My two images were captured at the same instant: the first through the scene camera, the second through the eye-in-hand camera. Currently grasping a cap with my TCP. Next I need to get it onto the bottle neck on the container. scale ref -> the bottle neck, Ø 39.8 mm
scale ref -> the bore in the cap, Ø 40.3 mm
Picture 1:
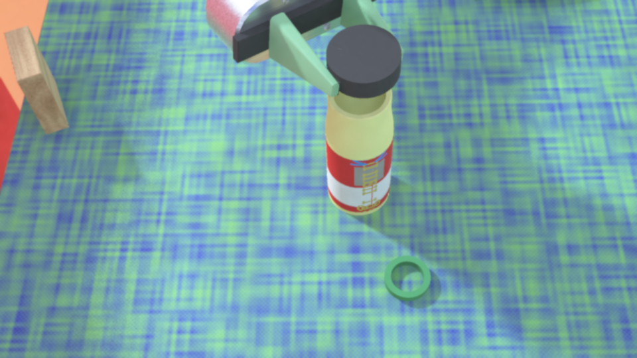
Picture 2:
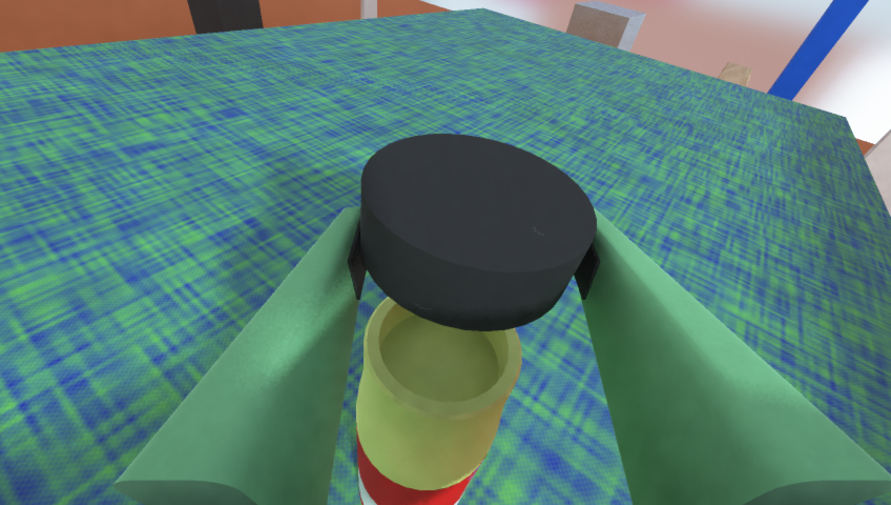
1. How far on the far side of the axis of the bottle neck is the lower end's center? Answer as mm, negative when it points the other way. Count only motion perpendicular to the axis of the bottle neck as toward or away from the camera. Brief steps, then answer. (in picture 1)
Picture 1: lower end at x=363, y=69, bottle neck at x=359, y=93
Picture 2: lower end at x=465, y=246, bottle neck at x=444, y=338
Let g be the gap along the axis, d the offset away from picture 1's camera, and s the offset to the right in picture 1
s ≈ 2.3 mm
In picture 1 it looks 14.0 mm out along the axis: 0.61 g + 0.79 d = 14.0
In picture 2 it looks 19.2 mm out along the axis: 0.58 g - 0.73 d + 0.37 s = 19.2
Solving: g = 27.4 mm, d = -3.4 mm
Answer: -3.4

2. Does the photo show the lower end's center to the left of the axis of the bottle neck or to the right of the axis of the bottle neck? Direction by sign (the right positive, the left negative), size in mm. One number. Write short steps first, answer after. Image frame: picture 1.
Lower end at x=363, y=69, bottle neck at x=359, y=93
Gap along the axis ≈ 27.4 mm
Pushed straight on, it lands at x=363, y=97
Its miss has a component of 3.8 px to the right
Scale that way ≈ 1.64 px/mm
Offset = 3.8 / 1.64 = 2.3 mm
Answer: +2.3

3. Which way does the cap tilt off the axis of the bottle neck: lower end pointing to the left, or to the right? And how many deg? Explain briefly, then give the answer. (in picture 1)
Lower end at x=363, y=69
10 mm back along its center line: x=363, y=58
If it were straight, that would be at x=363, y=58
The difference has a component of 0.2 px to the left
At about 1.75 px/mm, that's 0.2 / 1.75 = 0.1 mm
Its top leans asin(0.1 / 10) = 1° that way, so its lower end points to the right
Answer: 1° right

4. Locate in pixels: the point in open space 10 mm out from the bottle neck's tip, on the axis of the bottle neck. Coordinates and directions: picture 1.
x=359, y=83

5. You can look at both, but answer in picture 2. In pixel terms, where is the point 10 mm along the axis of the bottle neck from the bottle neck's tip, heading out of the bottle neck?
x=451, y=313

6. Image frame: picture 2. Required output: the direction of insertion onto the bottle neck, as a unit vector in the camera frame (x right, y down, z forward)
[-0.14, 0.73, 0.67]

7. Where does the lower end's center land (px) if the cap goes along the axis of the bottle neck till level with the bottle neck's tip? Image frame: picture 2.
x=446, y=324

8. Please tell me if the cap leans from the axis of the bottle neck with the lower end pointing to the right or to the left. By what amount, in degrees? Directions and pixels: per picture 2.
1° left

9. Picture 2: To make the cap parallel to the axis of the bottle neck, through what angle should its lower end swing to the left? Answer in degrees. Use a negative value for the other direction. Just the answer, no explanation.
-1

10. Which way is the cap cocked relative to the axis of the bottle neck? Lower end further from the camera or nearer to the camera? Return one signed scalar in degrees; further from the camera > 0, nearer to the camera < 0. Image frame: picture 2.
0
